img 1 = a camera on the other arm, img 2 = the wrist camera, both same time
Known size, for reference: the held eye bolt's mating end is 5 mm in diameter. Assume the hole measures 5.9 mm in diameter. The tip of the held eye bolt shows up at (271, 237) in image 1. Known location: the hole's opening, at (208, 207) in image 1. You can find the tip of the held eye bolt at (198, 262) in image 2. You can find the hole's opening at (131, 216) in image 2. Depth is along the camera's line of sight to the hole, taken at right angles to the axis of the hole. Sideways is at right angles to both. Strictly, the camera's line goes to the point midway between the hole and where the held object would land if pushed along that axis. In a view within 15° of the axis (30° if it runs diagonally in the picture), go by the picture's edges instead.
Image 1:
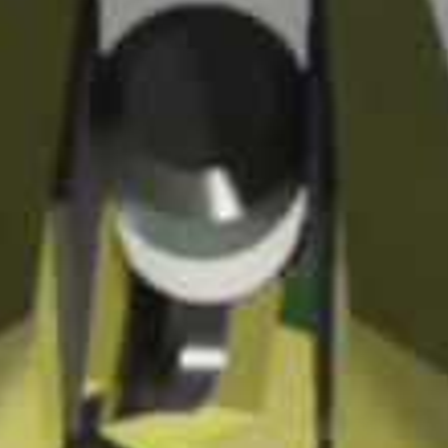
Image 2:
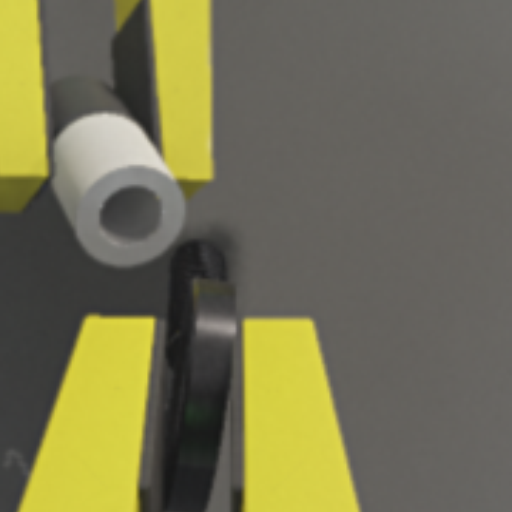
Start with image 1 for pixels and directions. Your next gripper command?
Tilt the held eye bolt's back end 18° right, pivoting on its leading end. Move the held eye bolt 3.6 mm left. Then slide it straight in.
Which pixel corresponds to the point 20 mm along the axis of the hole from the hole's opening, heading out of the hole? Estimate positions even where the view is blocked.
(213, 269)
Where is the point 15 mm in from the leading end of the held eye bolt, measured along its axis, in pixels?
(199, 273)
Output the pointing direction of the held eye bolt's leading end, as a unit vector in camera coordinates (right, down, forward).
[0.32, -0.32, -0.89]
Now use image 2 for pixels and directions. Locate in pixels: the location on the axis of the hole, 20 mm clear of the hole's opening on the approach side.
(196, 328)
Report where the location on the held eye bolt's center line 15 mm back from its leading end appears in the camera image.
(196, 353)
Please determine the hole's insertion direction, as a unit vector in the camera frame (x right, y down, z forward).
[-0.32, -0.46, 0.83]
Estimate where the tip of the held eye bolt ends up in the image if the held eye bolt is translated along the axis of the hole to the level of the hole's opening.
(169, 216)
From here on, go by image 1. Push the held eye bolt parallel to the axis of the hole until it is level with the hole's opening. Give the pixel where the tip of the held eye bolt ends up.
(273, 207)
